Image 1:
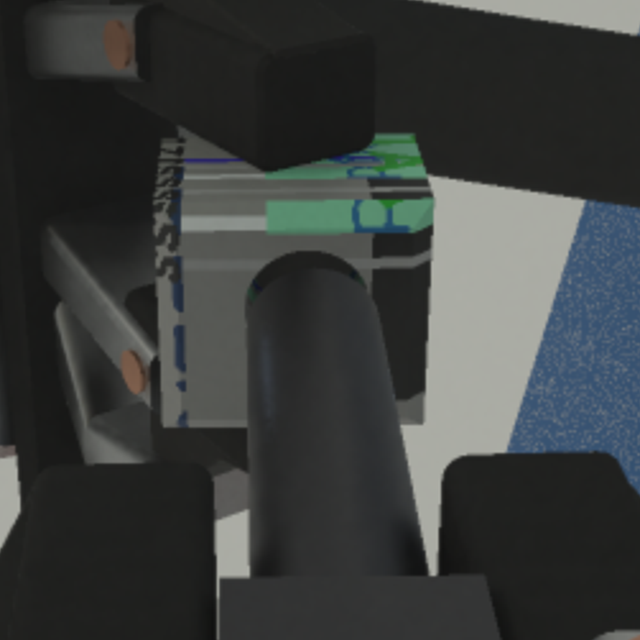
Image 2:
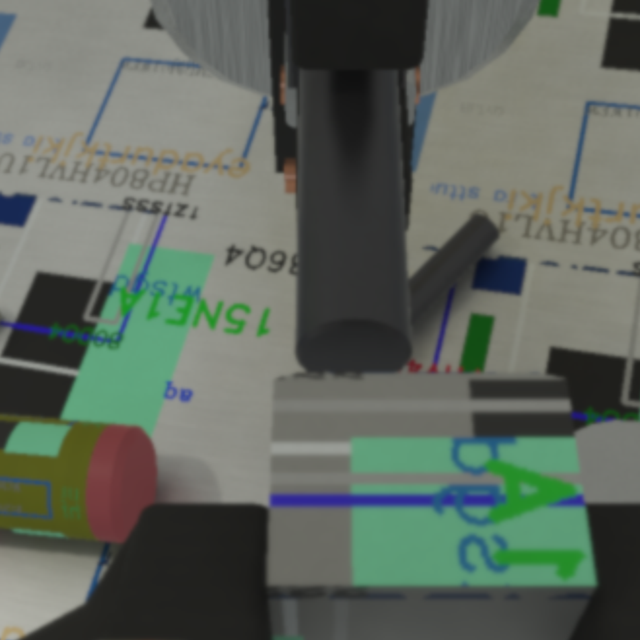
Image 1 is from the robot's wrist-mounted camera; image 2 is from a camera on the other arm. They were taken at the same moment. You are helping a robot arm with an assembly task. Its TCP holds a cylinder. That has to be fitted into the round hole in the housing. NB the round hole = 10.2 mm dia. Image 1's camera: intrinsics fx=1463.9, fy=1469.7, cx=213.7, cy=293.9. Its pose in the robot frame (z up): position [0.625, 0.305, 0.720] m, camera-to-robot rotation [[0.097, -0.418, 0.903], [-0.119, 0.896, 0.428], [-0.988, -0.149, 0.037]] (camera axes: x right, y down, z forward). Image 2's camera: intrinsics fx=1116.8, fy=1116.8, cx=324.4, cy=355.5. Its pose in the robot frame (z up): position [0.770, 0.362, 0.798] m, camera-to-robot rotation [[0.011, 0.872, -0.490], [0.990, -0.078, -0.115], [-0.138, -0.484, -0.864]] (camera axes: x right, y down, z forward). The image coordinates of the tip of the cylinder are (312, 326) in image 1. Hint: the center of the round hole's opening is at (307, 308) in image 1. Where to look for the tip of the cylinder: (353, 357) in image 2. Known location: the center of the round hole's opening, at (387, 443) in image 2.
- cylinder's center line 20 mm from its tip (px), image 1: (327, 470)
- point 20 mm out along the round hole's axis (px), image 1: (320, 437)
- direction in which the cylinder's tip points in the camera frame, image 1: [0.01, -0.43, 0.90]
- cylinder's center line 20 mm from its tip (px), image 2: (350, 181)
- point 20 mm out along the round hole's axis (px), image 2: (380, 249)
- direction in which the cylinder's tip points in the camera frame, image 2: [0.00, 0.83, -0.56]
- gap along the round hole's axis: 8.3 mm
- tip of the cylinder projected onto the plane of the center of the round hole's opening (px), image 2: (355, 443)
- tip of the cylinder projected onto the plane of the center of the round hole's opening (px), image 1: (308, 279)
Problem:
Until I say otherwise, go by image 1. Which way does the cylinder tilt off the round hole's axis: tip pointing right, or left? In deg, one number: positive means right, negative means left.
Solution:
0
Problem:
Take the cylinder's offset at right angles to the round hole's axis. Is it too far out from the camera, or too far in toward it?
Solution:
Too far in toward the camera, 2.6 mm.
